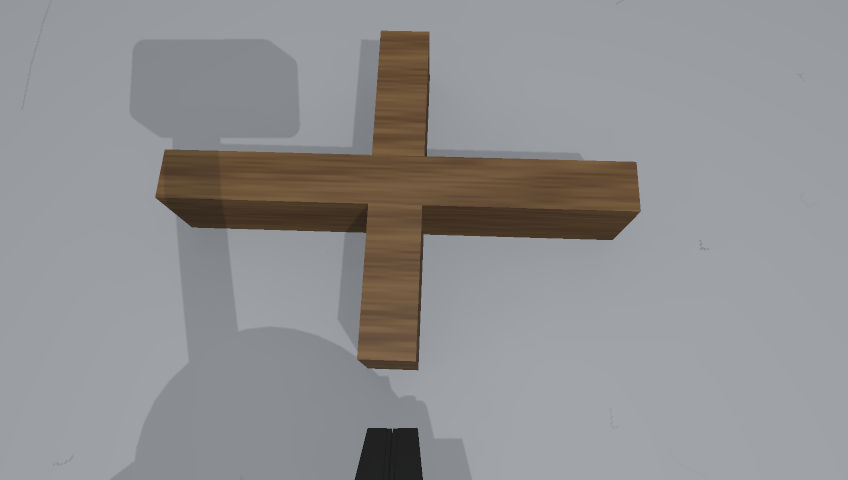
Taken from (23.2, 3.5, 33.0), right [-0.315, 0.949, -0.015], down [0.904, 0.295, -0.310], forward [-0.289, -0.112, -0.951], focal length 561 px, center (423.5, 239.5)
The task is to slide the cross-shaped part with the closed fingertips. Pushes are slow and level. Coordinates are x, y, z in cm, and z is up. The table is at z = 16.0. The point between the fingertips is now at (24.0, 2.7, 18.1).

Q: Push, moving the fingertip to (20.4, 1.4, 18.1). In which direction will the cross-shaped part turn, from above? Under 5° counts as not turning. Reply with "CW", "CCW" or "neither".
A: neither

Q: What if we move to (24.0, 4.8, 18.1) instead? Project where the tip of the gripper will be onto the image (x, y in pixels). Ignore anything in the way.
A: (473, 472)
